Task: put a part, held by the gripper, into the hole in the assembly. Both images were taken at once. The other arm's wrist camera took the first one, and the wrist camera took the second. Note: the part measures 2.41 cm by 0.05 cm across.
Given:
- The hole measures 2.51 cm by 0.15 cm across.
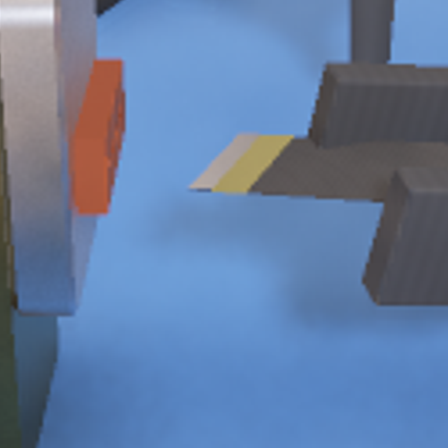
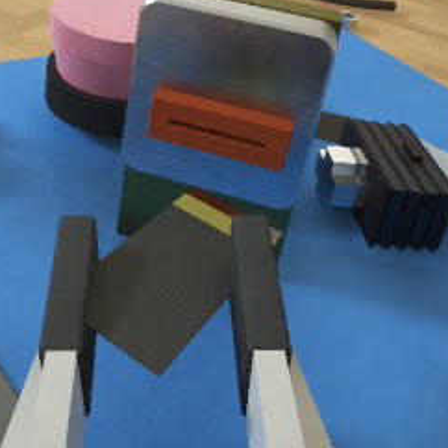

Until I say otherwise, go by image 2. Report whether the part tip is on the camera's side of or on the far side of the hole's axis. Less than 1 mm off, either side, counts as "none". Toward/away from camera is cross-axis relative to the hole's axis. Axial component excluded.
Far side
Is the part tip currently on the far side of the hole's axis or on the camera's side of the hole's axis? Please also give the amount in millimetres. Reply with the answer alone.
Far side, 8.4 mm
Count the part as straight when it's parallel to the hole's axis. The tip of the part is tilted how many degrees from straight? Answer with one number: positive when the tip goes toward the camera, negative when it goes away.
-4°
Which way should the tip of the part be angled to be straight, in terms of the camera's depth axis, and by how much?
Toward the camera, 4°
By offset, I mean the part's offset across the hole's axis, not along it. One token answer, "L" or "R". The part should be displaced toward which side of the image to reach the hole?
L
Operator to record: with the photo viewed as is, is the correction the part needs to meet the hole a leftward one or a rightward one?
Leftward
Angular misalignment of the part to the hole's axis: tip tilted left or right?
Right
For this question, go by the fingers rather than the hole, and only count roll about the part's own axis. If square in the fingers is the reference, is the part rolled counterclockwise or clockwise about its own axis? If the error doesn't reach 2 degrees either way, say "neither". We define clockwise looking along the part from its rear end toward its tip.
Clockwise
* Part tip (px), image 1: (215, 160)
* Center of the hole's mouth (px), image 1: (116, 133)
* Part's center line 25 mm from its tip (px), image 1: (359, 168)
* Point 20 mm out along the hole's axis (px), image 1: (240, 131)
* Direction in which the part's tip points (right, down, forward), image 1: [-0.88, -0.11, 0.47]
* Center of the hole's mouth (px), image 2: (216, 134)
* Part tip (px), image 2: (236, 209)
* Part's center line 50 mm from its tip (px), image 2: (106, 331)
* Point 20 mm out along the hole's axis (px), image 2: (201, 179)
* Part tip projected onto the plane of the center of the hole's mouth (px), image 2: (245, 172)
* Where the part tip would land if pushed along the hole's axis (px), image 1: (122, 161)
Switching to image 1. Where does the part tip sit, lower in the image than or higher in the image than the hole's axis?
Lower
